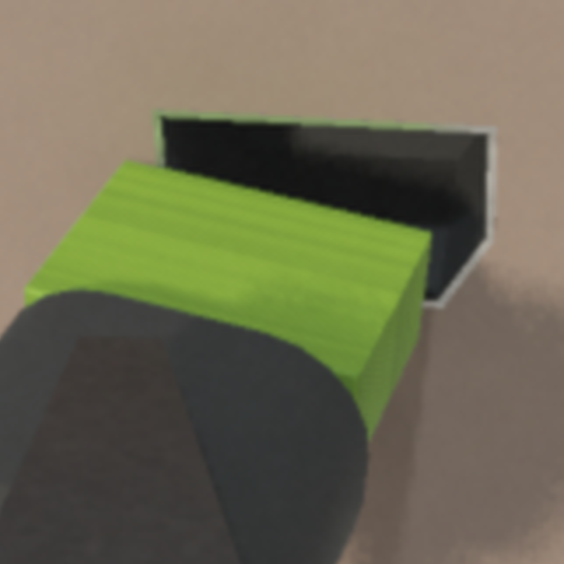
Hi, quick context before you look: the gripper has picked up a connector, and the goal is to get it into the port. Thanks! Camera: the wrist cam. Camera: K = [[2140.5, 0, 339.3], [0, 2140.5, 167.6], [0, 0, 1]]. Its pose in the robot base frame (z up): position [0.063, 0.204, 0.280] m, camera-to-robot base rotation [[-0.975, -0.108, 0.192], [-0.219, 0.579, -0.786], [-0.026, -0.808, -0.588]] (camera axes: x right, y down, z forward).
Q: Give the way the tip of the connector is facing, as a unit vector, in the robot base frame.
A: [-0.08, -0.99, -0.10]

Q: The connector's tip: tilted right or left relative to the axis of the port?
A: right

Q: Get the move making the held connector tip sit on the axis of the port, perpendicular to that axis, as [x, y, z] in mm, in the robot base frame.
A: [-3.5, -0.3, 4.2]

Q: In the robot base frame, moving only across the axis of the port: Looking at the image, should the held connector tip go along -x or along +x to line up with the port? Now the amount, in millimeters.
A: -x, 3.5 mm

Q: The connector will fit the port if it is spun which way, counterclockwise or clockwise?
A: counterclockwise

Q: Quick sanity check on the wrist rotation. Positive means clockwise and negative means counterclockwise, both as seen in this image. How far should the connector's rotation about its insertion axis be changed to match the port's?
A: -5°

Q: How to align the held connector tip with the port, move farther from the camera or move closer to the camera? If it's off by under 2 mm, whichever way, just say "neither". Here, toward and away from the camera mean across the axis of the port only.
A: closer

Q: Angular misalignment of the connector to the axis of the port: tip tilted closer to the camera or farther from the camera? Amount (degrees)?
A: farther, 4 degrees

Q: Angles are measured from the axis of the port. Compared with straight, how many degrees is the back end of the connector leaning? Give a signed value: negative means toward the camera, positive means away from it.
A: -4°

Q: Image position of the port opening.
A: (326, 211)

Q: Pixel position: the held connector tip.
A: (270, 281)

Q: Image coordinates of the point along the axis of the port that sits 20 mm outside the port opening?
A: (281, 415)

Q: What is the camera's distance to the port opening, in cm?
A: 14.3 cm

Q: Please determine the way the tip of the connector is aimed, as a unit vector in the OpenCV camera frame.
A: [0.29, -0.48, 0.83]

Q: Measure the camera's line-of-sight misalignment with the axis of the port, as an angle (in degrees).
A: 38 degrees

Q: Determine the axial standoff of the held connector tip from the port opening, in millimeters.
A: 2.6 mm

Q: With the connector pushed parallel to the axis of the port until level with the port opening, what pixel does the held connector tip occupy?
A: (275, 257)

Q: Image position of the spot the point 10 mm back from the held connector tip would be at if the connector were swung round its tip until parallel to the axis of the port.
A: (246, 380)
